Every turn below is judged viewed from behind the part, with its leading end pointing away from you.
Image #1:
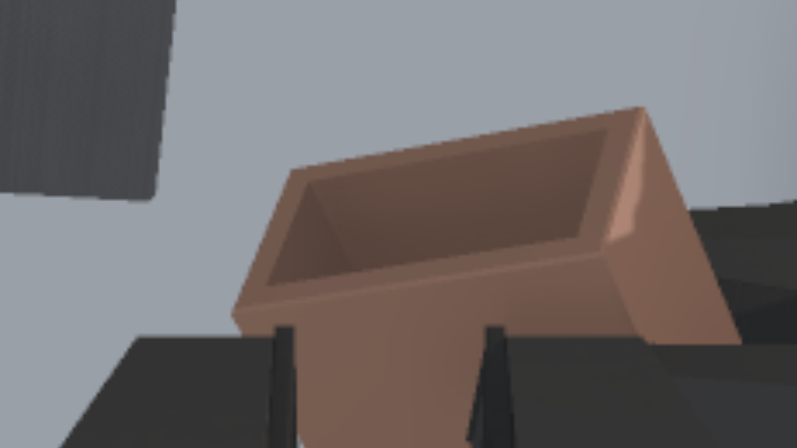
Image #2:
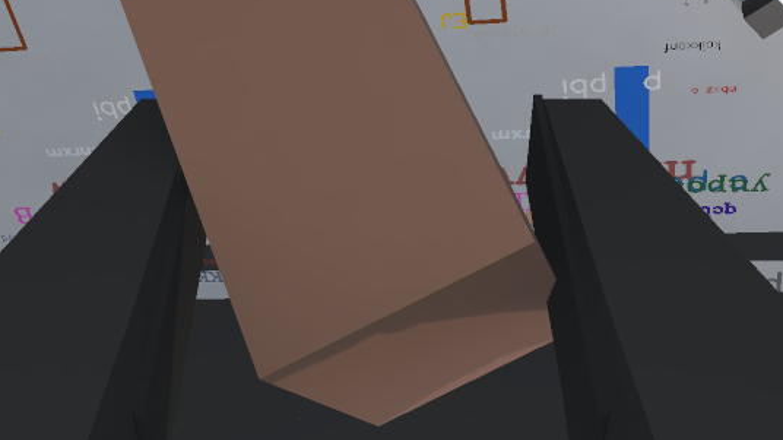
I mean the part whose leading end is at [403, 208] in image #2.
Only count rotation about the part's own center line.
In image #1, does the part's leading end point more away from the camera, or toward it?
toward

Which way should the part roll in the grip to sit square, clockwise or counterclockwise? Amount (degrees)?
clockwise, 23 deg
